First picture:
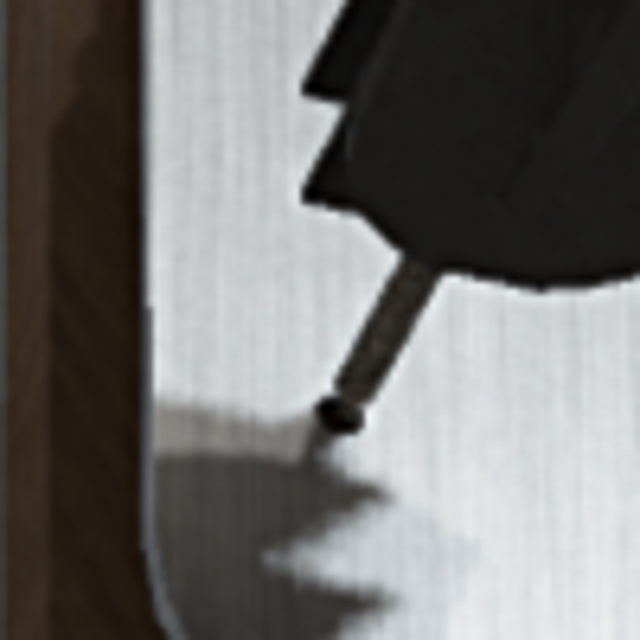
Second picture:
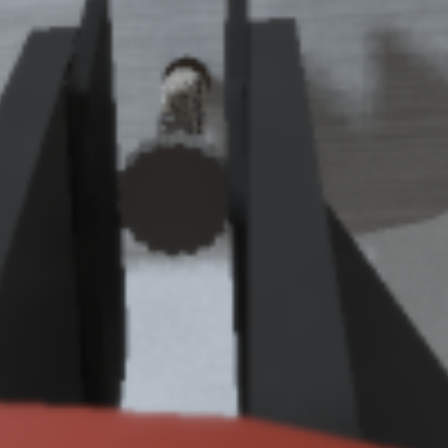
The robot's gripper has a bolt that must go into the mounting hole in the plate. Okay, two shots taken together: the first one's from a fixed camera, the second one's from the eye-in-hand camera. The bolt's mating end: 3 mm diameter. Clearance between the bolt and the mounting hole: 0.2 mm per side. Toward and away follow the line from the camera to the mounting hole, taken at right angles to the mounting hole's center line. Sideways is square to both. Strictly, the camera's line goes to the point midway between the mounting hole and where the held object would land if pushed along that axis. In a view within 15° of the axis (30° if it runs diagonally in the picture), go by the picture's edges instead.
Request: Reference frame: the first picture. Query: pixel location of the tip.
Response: (354, 389)

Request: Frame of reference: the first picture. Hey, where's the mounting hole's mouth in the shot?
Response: (340, 414)

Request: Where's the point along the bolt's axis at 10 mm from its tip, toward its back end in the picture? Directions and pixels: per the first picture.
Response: (405, 295)

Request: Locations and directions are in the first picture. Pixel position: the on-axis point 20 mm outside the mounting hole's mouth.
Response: (442, 226)

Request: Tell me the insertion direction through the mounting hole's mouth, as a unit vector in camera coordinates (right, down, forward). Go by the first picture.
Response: [-0.19, 0.65, 0.73]

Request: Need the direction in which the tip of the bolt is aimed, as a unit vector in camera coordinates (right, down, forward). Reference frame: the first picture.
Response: [-0.19, 0.65, 0.73]

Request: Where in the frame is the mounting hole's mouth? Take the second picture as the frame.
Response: (186, 79)

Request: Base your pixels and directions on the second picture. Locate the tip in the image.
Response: (184, 88)

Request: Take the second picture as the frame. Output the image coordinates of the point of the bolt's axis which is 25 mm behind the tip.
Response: (175, 196)

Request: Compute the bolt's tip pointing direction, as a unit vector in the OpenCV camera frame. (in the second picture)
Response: [0.05, -0.29, 0.96]

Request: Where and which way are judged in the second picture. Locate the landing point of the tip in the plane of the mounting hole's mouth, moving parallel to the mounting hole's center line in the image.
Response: (185, 78)

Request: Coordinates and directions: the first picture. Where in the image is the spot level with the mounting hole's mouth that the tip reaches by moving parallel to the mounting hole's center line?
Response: (341, 413)

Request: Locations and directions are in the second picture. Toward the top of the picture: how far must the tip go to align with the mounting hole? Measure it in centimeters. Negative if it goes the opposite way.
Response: -0.01
